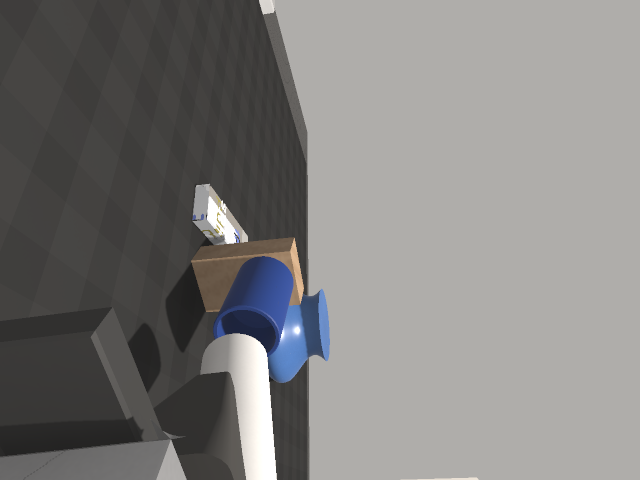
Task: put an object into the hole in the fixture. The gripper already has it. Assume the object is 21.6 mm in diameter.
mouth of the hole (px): [246, 334]
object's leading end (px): [235, 361]
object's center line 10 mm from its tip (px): [234, 380]
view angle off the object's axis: 36°
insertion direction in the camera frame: [0.08, -0.43, 0.90]
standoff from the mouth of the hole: 21 mm
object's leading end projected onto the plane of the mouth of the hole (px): [248, 324]
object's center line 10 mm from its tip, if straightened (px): [227, 382]

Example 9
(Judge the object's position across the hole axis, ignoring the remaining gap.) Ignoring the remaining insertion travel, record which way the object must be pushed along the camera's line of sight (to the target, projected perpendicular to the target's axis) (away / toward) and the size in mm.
Away, 5 mm

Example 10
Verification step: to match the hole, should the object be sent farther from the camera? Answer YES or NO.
YES

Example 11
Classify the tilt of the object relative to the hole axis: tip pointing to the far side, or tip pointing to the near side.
far side

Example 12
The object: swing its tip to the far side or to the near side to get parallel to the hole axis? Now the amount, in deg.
8° to the near side
